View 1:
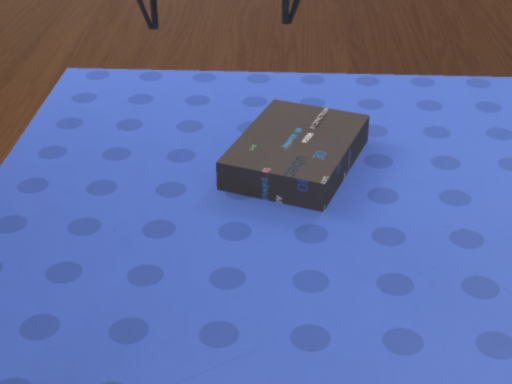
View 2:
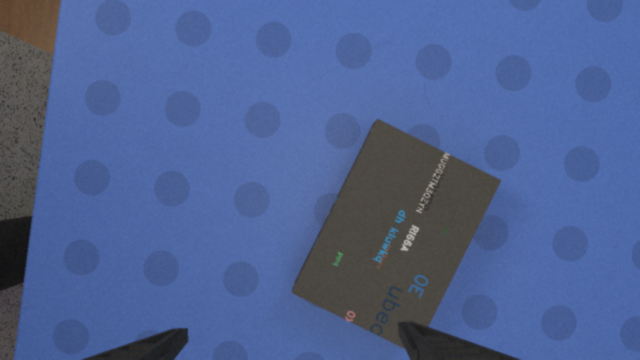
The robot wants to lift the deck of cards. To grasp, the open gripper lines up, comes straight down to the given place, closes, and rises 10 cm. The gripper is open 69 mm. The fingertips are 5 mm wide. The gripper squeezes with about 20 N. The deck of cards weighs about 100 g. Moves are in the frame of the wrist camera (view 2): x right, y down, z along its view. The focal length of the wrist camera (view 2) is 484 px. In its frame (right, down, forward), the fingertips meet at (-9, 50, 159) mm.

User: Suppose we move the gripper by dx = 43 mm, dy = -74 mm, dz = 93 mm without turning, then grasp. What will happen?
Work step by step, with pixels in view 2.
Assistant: Open fingertips: (319, 135) and (452, 131)
Their height above the table: 9 mm
Way in: clear.
The fingers overlap it by 10 mm from their tips.
They only catch its edge, so the first finger pushes it aside.
Answer: A finger catches its edge, and pushes it aside.

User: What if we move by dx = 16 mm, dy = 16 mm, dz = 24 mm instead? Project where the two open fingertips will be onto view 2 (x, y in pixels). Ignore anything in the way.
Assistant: (248, 357) and (430, 352)

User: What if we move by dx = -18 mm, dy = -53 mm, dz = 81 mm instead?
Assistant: (195, 175) and (334, 172)

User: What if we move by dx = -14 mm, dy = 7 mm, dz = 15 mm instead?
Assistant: (161, 340) and (353, 335)

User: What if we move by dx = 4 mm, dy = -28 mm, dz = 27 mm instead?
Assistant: (217, 240) and (396, 235)

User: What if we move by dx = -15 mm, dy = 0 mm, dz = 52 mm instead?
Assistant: (186, 296) and (344, 291)

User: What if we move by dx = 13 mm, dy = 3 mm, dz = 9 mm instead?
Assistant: (234, 334) and (432, 328)

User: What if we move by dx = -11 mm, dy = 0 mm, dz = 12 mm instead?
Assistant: (165, 323) and (360, 318)
